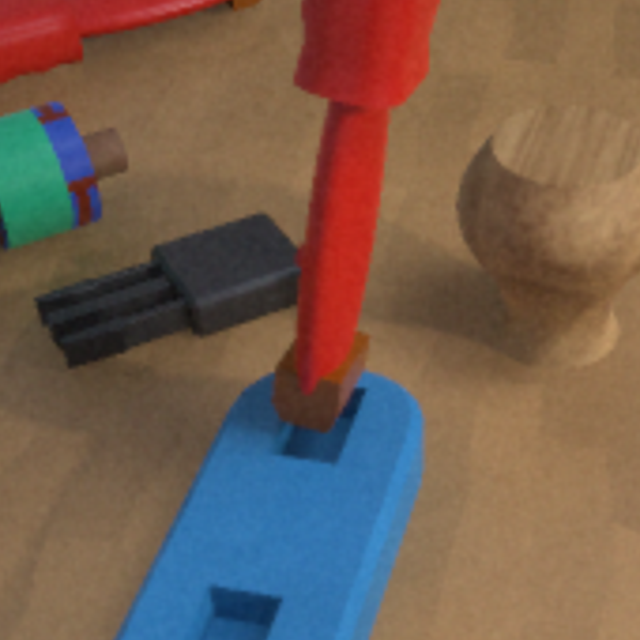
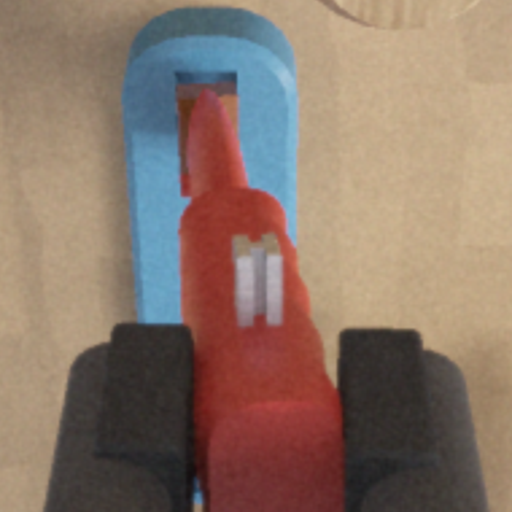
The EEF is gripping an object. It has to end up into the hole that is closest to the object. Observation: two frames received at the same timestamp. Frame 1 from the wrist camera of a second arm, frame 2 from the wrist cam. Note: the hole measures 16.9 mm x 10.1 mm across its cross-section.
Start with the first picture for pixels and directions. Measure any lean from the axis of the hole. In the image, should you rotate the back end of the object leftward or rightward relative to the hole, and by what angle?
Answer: Leftward, 11°

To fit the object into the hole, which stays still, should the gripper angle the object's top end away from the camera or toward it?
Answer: Angle the top end 10 degrees toward the camera.
